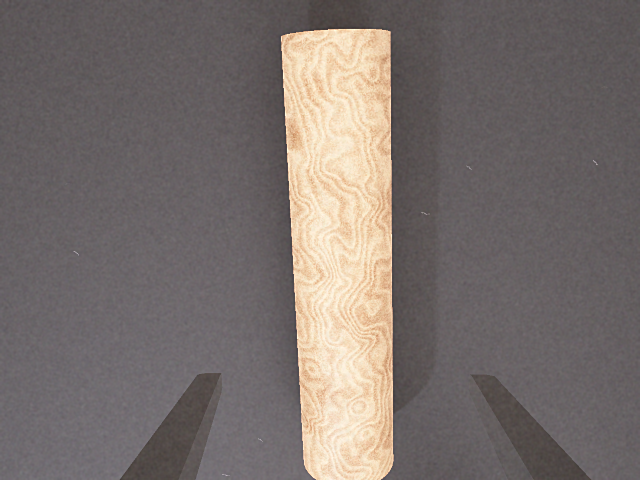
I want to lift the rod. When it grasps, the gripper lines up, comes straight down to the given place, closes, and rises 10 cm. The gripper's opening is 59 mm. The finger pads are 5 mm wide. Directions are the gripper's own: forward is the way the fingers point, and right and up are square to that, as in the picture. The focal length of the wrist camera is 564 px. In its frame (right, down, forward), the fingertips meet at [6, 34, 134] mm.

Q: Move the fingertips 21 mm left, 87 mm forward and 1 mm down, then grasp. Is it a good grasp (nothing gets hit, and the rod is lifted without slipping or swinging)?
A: No.
